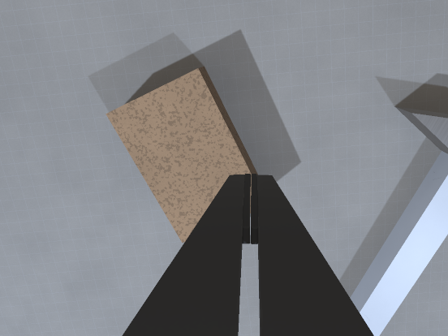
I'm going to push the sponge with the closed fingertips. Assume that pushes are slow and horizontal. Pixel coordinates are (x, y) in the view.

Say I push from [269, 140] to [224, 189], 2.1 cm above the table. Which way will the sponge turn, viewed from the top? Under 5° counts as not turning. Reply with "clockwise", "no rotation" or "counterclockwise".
clockwise
